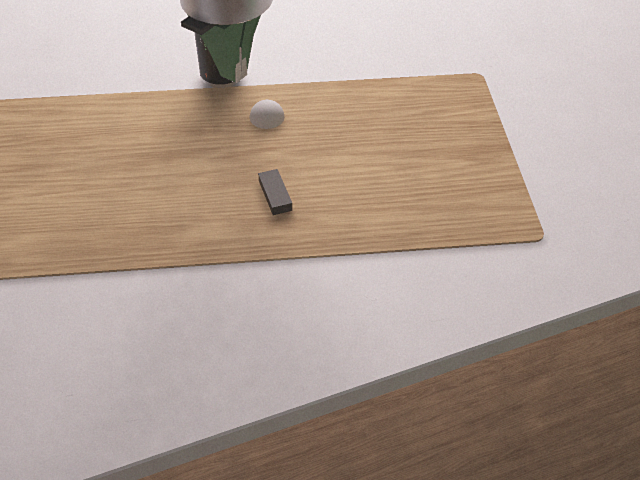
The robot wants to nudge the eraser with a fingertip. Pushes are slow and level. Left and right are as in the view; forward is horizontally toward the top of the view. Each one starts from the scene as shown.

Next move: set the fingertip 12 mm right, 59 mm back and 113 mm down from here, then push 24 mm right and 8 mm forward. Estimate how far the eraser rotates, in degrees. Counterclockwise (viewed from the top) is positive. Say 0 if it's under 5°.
36

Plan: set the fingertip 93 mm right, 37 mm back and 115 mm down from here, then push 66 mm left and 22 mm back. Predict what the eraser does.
It slides, and turns clockwise by about 60° (seen from above).

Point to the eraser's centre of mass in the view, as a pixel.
(275, 191)

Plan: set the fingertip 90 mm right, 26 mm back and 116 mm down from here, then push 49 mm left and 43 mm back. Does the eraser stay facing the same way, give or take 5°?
No.

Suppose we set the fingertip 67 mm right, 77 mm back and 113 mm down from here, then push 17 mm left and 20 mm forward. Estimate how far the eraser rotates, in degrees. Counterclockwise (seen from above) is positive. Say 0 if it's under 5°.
0

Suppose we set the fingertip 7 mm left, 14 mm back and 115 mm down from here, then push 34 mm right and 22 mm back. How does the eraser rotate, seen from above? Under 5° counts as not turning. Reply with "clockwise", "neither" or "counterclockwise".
clockwise
